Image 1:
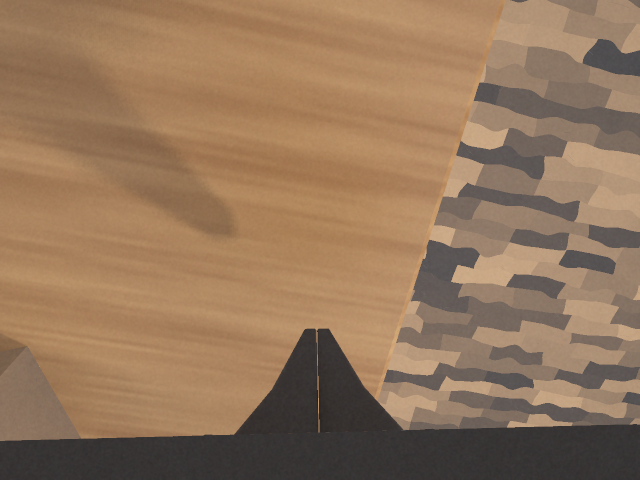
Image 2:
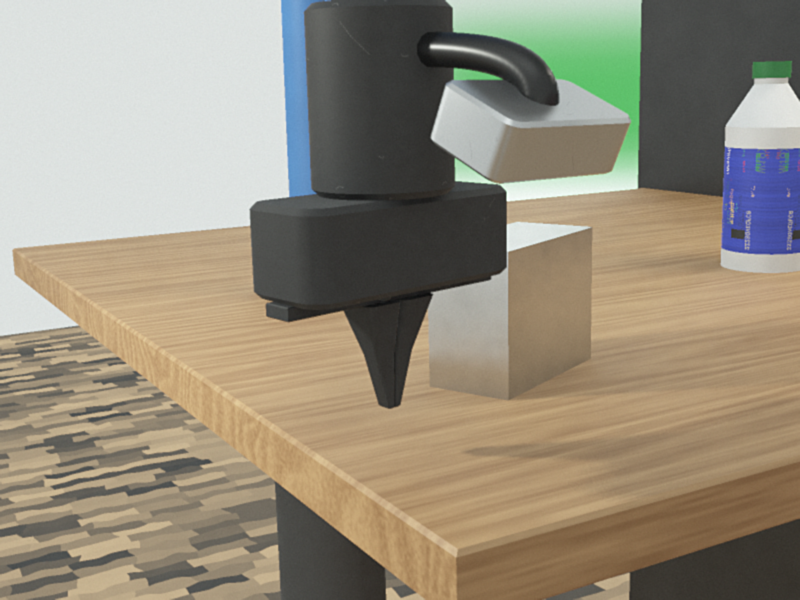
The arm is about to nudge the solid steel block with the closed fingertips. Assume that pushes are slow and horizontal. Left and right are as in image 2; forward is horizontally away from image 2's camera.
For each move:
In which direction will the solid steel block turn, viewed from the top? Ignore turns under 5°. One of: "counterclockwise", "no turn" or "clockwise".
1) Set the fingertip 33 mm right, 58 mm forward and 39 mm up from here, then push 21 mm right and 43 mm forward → no turn
